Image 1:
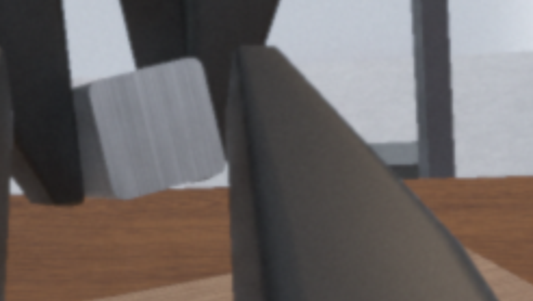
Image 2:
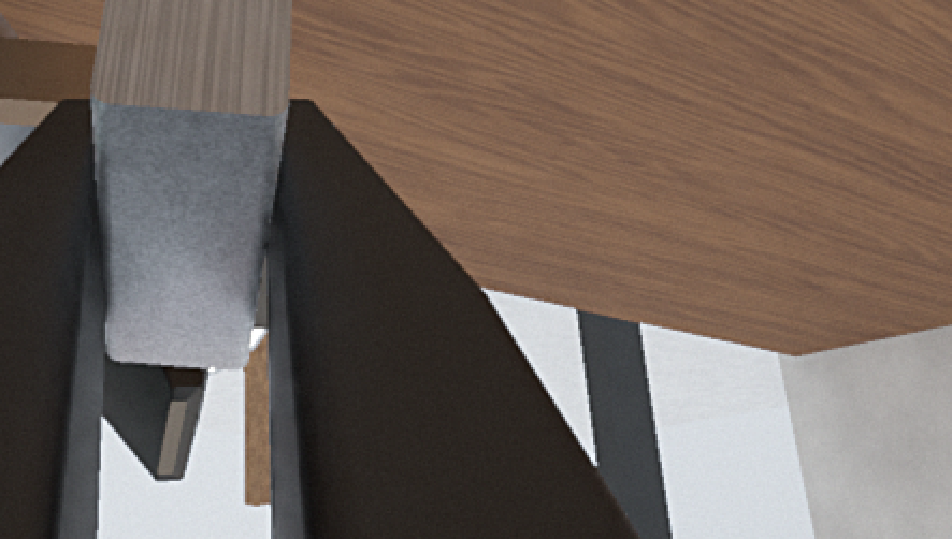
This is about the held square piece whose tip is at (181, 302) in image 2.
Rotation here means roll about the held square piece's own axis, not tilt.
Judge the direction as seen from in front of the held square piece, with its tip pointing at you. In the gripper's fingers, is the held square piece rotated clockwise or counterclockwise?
Counterclockwise
